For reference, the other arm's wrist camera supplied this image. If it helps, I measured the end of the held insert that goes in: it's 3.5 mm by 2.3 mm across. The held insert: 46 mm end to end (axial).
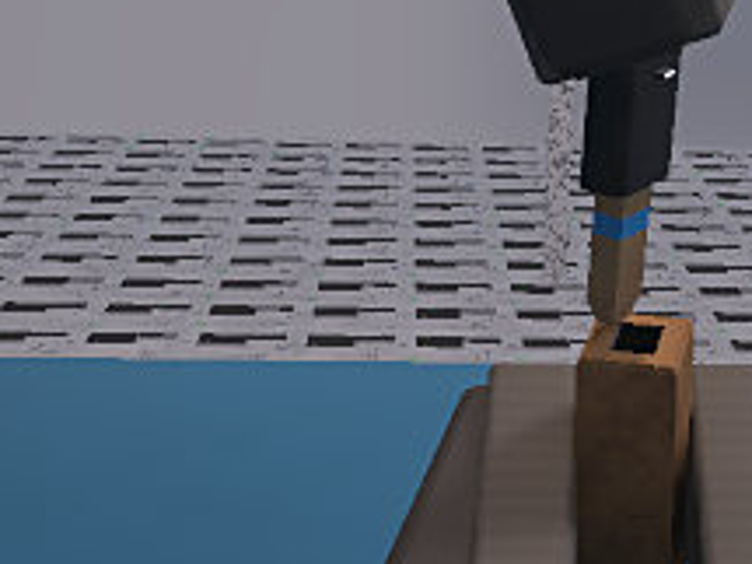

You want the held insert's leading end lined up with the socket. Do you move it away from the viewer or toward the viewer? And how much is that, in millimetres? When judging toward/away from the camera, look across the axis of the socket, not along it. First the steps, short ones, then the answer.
Leading end at (611, 318), socket at (636, 338)
Gap along the axis ≈ 0.2 mm
Pushed straight in, it lands at (611, 321)
Its miss has a component of 15.5 px away from the viewer
Scale that way ≈ 6.52 px/mm
Offset = 15.5 / 6.52 = 2.4 mm
Answer: 2.4 mm toward

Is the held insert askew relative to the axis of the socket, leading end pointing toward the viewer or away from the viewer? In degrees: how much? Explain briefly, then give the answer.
Leading end at (611, 318)
10 mm back along its center line: (624, 182)
If it were straight, that would be at (615, 183)
The difference has a component of 1.7 px away from the viewer
At about 5.51 px/mm, that's 1.7 / 5.51 = 0.3 mm
Its tail end leans asin(0.3 / 10) = 2° that way, so its leading end points toward the viewer
Answer: 2° toward

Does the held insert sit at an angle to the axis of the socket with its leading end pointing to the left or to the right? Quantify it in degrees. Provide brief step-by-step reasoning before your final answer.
Leading end at (611, 318)
10 mm back along its center line: (624, 182)
If it were straight, that would be at (615, 183)
The difference has a component of 9.4 px to the right
At about 14.93 px/mm, that's 9.4 / 14.93 = 0.6 mm
Its tail end leans asin(0.6 / 10) = 3° that way, so its leading end points to the left
Answer: 3° left
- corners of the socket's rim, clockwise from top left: (621, 323), (661, 327), (652, 353), (611, 349)
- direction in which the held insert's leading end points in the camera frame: [-0.08, 0.95, 0.30]
